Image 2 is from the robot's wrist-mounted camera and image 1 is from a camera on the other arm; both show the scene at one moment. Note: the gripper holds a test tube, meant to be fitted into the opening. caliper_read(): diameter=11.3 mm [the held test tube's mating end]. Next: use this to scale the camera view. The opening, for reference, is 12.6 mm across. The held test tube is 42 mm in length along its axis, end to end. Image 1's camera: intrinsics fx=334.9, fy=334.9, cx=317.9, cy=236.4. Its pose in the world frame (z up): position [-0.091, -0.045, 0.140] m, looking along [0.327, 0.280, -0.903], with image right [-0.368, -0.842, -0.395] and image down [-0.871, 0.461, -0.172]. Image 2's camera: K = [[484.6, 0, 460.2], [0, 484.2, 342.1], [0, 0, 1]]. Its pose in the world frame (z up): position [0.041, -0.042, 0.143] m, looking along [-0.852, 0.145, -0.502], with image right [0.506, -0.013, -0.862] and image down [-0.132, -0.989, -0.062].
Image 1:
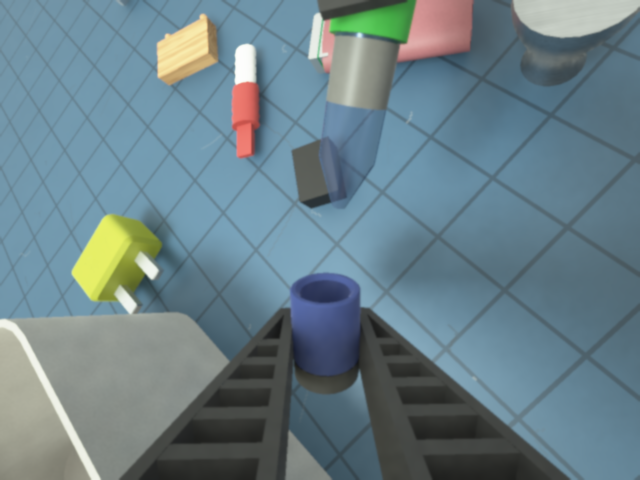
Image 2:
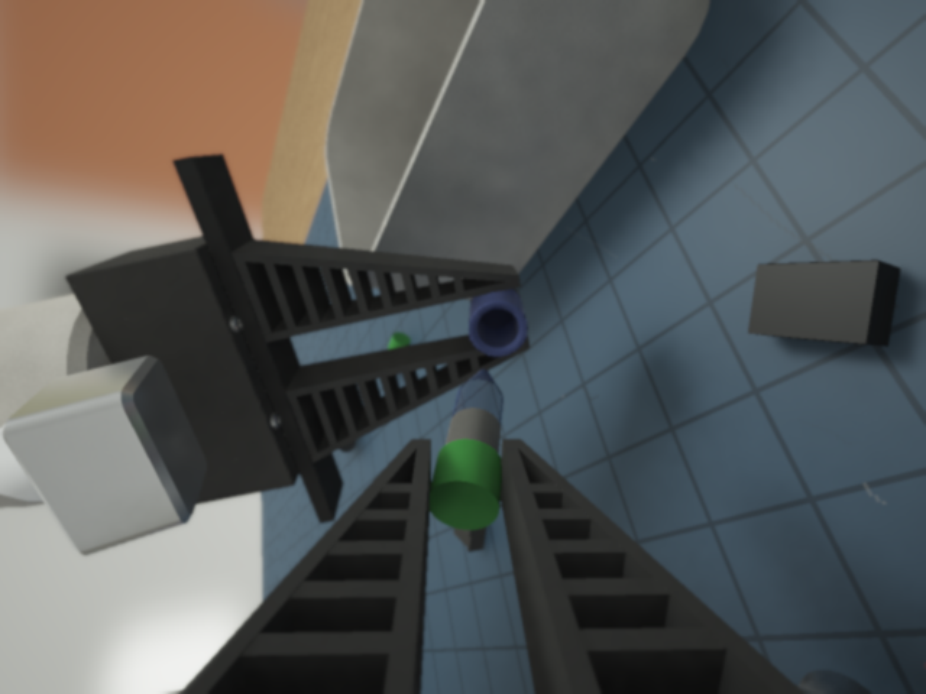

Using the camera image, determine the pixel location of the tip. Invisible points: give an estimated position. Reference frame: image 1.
(338, 206)

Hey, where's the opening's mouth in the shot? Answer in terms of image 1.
(325, 287)

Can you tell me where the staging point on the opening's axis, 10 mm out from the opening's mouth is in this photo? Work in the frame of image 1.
(324, 250)

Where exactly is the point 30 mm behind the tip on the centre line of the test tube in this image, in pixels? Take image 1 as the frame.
(366, 46)

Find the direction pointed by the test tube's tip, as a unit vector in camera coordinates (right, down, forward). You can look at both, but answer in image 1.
[-0.13, 0.89, 0.45]

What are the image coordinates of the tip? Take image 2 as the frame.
(483, 373)

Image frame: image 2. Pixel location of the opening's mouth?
(498, 329)

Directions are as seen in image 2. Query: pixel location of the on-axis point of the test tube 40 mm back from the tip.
(464, 498)

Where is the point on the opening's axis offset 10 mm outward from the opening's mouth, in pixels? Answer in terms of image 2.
(499, 342)

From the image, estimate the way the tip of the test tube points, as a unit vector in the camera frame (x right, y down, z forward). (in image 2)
[0.13, -0.53, 0.84]

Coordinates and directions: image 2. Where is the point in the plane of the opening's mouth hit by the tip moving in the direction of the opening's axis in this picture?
(483, 341)

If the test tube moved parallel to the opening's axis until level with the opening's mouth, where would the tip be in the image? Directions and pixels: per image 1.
(339, 296)

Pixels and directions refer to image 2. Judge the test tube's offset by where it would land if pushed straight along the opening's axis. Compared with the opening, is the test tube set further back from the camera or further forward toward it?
Further back

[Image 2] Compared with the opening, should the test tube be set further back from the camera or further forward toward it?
Further forward

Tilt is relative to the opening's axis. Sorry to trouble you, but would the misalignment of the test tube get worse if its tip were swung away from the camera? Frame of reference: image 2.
No

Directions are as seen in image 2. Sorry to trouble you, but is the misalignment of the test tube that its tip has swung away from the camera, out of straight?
No

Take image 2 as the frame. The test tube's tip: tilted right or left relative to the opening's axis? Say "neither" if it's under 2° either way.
right

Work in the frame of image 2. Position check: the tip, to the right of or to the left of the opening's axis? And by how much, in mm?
left, 4.5 mm

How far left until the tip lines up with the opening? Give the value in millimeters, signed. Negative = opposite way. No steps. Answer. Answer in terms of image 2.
-4.5

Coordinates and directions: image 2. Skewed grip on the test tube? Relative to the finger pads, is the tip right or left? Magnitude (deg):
right, 9.0°

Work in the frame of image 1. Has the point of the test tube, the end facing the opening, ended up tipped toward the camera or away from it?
Away from it

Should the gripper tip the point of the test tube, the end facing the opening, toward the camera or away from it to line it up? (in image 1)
Toward the camera
